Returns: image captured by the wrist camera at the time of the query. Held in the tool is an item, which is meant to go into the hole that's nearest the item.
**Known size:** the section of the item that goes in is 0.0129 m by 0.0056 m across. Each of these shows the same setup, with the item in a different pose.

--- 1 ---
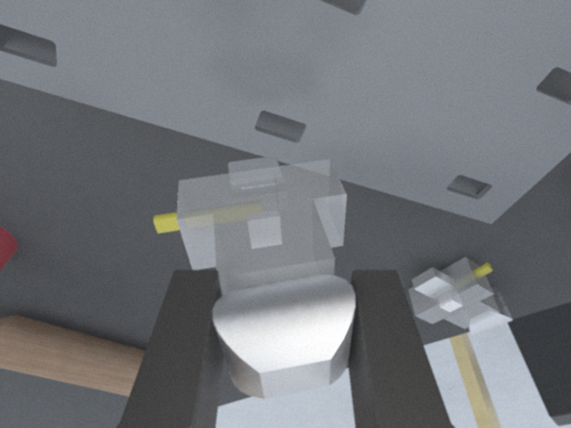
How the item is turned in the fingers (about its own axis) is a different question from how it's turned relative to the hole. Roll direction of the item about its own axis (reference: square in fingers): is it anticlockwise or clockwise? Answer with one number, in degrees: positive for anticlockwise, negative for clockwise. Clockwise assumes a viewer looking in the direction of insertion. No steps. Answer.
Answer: 2.8
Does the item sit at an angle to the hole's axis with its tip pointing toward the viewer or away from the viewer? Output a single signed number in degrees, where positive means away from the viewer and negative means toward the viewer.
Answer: 5.0
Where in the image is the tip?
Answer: (253, 167)
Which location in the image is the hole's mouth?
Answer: (280, 127)
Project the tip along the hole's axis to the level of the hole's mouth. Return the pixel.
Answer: (257, 127)
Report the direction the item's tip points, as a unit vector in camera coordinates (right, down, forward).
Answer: [-0.18, -0.65, 0.74]

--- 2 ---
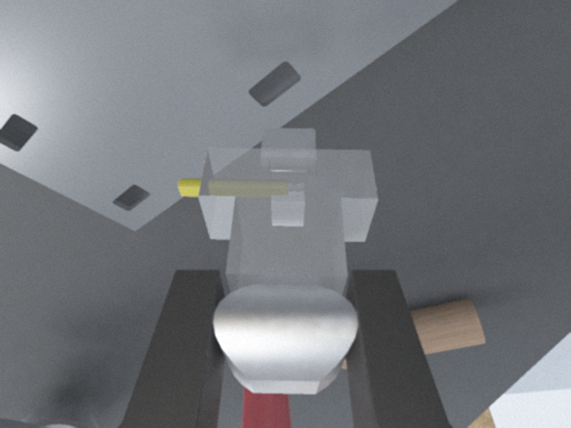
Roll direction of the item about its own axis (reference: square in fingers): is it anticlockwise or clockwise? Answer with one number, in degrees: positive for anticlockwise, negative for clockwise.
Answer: -0.2
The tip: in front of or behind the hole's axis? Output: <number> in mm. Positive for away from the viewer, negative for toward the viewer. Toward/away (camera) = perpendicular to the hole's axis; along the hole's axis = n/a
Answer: 1.6
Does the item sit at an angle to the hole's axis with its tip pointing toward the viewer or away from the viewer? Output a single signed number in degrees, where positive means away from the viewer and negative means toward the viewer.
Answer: -3.5
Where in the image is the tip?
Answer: (289, 136)
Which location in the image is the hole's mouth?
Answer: (274, 85)
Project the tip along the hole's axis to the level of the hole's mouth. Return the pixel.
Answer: (285, 89)
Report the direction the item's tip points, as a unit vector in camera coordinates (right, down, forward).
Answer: [0.02, -0.80, 0.59]

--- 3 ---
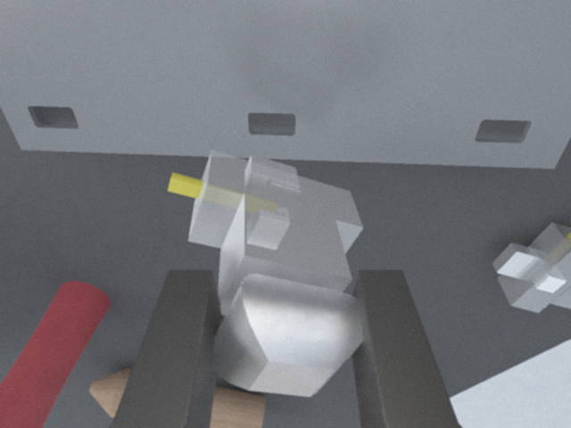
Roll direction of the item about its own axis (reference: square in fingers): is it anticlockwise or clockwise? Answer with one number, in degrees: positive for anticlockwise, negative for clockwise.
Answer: -22.4
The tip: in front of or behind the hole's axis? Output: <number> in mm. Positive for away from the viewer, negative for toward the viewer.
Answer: 2.2
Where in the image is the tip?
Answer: (270, 168)
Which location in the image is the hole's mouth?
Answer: (271, 124)
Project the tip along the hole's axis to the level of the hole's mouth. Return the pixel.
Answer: (277, 131)
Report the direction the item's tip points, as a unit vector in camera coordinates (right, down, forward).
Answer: [-0.08, -0.64, 0.76]

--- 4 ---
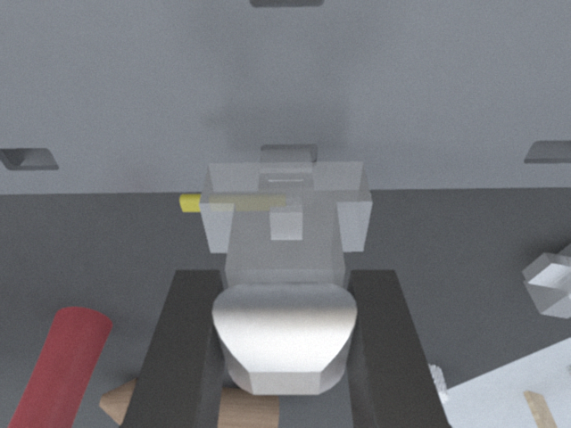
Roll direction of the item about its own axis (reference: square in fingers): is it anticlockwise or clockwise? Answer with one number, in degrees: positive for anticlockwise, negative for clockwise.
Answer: 1.1
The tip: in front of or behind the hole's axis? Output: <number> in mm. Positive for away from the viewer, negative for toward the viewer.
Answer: 0.1
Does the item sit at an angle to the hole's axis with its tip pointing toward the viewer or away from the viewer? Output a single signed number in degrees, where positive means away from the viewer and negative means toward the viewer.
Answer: 0.4
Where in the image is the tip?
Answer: (286, 157)
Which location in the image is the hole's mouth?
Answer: (289, 155)
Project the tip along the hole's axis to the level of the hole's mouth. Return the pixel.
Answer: (286, 156)
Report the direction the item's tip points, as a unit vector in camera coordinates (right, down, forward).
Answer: [0.00, -0.70, 0.71]

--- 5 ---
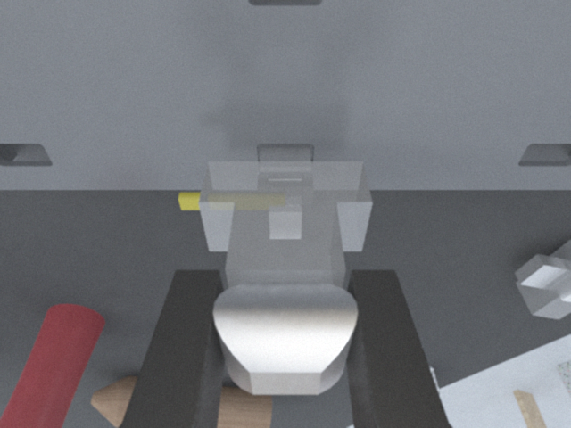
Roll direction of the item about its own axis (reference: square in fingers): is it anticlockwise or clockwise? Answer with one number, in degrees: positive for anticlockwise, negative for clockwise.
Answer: 0.0
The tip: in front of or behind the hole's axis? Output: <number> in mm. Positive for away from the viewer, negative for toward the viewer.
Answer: 0.0
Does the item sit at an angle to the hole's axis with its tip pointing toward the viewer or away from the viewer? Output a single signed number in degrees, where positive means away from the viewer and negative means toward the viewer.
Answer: 0.0
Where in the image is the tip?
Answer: (285, 155)
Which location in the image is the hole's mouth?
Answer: (285, 155)
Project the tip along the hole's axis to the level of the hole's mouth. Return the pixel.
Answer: (285, 155)
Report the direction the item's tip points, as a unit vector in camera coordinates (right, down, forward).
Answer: [0.00, -0.71, 0.70]

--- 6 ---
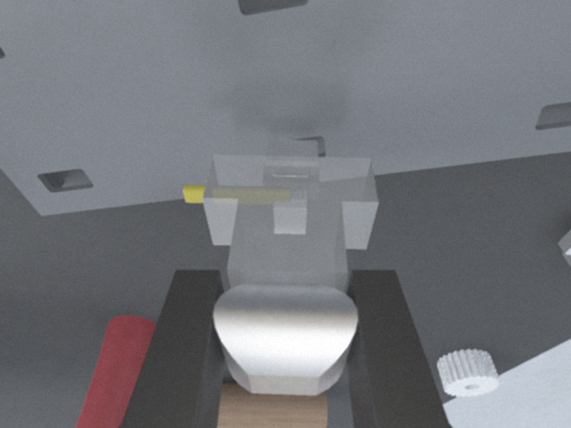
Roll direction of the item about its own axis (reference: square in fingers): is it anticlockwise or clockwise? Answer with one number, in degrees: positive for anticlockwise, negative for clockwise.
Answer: 0.1
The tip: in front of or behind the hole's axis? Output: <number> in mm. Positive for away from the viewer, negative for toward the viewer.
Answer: -4.6
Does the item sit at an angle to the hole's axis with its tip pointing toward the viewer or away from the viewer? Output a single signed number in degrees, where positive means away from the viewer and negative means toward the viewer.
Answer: -3.9
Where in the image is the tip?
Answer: (292, 148)
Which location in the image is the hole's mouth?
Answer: (298, 150)
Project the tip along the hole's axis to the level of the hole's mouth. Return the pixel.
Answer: (292, 136)
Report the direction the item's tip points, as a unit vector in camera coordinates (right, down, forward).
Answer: [0.04, -0.75, 0.66]

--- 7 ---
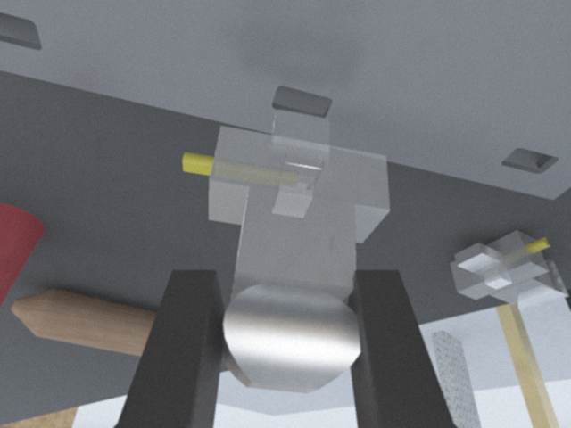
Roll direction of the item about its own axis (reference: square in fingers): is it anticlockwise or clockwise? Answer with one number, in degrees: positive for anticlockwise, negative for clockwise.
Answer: -10.4
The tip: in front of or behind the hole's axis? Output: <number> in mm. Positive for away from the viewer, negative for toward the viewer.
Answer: -1.9
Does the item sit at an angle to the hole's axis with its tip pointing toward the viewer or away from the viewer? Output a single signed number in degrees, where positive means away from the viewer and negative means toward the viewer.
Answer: -6.8
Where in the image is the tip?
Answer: (301, 121)
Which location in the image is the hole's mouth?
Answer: (301, 103)
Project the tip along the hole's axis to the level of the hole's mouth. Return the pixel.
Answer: (301, 97)
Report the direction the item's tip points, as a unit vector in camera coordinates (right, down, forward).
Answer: [0.08, -0.86, 0.50]

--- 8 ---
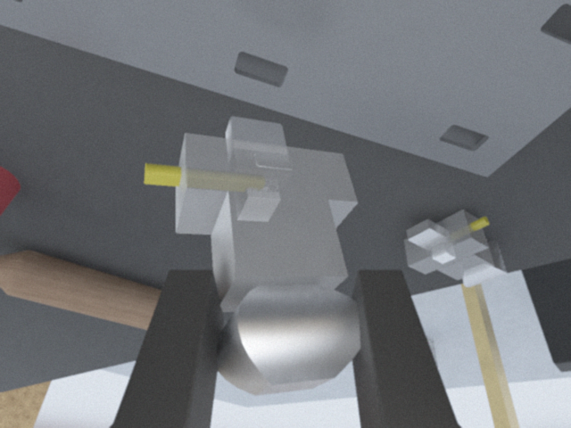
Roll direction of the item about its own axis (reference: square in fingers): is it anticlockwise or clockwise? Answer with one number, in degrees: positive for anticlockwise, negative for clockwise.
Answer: -20.1
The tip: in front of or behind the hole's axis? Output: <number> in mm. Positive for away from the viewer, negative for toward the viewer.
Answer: -1.8
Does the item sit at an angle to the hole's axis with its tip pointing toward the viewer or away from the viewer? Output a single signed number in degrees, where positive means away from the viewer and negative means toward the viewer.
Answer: -1.7
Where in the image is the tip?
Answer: (253, 128)
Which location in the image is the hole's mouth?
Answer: (261, 70)
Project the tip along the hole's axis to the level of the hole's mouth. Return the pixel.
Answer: (263, 64)
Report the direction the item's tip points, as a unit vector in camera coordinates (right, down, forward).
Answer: [-0.16, -0.84, 0.53]
